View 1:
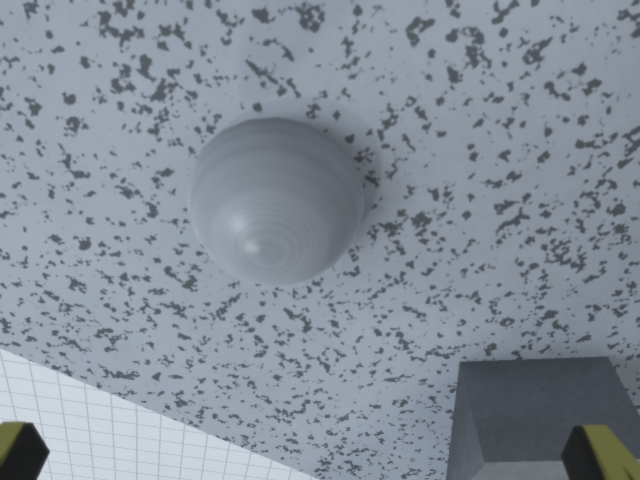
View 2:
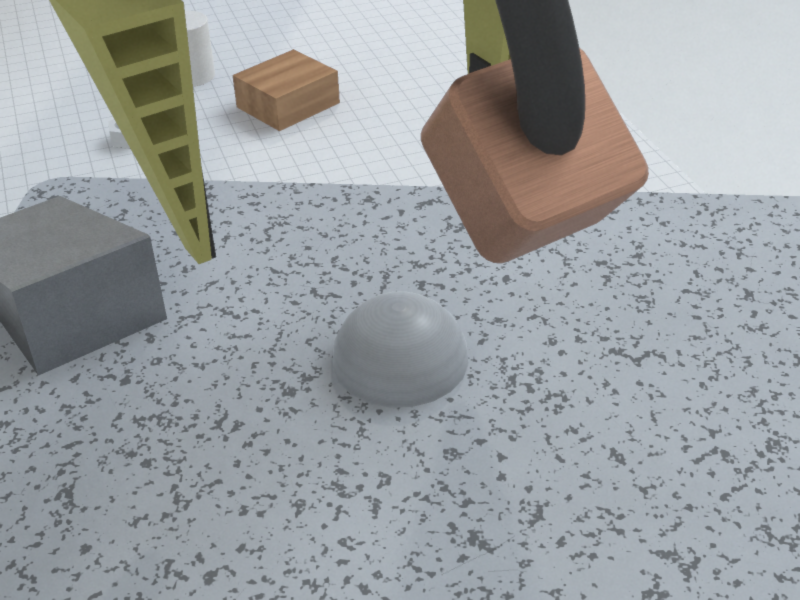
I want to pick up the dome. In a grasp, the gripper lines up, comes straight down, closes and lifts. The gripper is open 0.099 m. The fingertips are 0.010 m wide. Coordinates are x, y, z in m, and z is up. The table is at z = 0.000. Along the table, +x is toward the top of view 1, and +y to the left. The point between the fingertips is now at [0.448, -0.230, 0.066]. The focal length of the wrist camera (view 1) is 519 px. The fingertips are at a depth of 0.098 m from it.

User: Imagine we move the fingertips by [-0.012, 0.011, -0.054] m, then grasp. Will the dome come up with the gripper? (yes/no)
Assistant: no
